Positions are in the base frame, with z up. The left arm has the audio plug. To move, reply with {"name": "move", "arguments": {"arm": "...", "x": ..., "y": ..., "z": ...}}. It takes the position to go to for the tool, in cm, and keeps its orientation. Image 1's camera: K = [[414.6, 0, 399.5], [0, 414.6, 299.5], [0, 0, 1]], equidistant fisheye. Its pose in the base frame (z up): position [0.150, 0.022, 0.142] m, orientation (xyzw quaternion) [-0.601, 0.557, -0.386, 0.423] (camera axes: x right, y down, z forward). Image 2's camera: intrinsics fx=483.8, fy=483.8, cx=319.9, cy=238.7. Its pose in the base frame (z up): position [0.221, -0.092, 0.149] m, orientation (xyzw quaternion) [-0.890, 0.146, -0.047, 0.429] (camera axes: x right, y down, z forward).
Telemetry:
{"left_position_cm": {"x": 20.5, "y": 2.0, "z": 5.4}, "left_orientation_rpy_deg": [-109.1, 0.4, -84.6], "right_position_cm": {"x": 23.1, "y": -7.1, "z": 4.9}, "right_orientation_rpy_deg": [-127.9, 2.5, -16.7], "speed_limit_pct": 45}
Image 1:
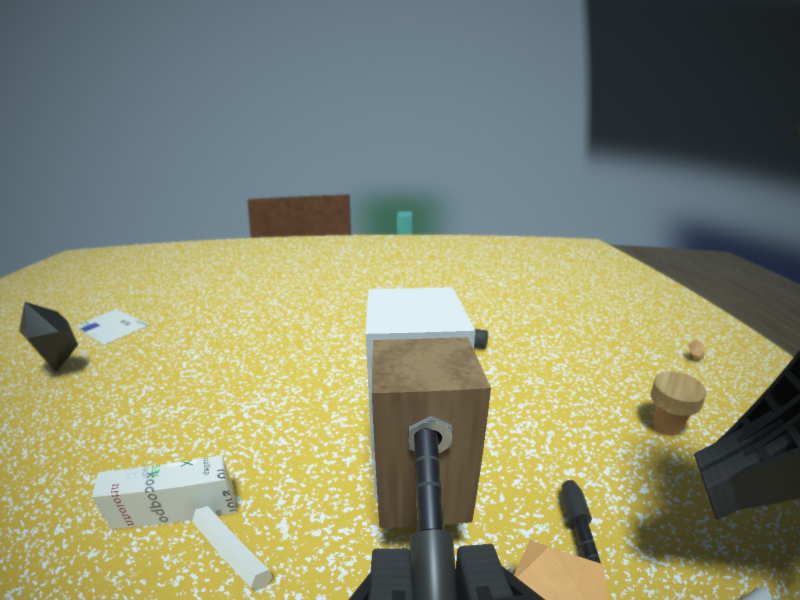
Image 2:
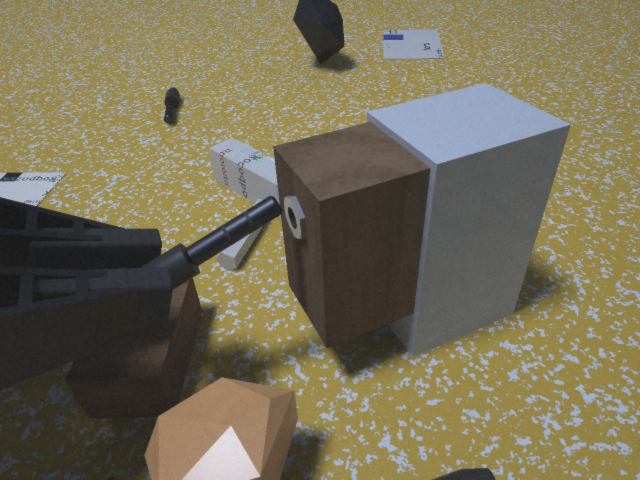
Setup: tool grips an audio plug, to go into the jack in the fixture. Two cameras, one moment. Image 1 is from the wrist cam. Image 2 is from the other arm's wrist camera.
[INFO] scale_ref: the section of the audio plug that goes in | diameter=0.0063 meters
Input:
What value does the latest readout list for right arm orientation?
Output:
[-127.9, 2.5, -16.7]

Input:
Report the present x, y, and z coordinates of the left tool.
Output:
{"x": 20.5, "y": 2.0, "z": 5.4}

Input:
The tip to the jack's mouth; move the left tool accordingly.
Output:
{"name": "move", "arguments": {"arm": "left", "x": 20.8, "y": 1.8, "z": 4.9}}
